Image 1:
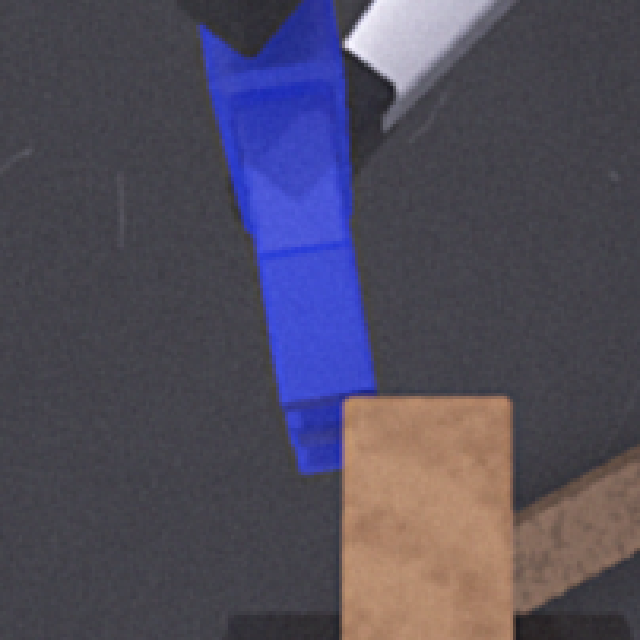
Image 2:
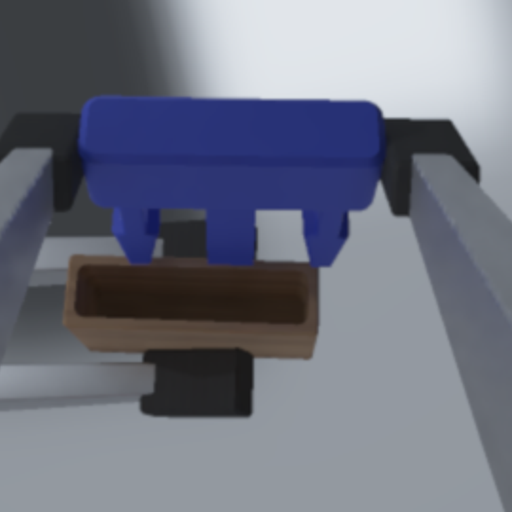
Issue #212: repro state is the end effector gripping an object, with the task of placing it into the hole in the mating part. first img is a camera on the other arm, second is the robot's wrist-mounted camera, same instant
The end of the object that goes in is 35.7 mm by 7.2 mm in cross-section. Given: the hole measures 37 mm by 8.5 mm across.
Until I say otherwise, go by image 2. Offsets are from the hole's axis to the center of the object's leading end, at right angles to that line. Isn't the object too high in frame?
Yes

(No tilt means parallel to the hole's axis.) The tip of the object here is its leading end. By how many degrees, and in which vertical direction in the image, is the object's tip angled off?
9.4° down

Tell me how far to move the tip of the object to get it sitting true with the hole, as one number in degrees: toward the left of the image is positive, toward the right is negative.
-2.2°

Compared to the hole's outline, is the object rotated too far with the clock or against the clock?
against

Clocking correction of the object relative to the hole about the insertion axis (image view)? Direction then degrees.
CW 1.5 deg

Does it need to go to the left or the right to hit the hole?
left

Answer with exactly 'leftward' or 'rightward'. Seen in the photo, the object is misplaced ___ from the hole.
rightward
